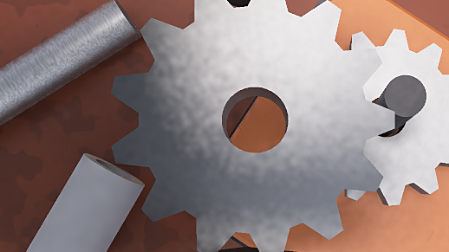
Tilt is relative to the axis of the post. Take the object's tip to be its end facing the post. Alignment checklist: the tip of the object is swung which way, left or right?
left
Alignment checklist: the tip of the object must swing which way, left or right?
right
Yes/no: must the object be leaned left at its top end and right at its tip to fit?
yes
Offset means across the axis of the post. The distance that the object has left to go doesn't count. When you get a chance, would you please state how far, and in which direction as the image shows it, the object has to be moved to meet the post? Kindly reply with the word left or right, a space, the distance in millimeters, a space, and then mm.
right 21 mm
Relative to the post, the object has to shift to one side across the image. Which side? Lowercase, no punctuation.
right
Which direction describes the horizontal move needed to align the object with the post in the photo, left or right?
Right
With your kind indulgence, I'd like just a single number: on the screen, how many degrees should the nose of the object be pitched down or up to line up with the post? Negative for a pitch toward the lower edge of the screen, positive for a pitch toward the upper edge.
-2°
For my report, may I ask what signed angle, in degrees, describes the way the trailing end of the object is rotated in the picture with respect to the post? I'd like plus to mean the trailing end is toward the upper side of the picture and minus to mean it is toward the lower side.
-2°
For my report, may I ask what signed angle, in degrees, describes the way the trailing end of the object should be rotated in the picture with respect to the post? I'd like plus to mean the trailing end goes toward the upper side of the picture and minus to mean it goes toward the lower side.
+2°
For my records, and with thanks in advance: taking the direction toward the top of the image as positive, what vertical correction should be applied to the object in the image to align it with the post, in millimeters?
+6 mm
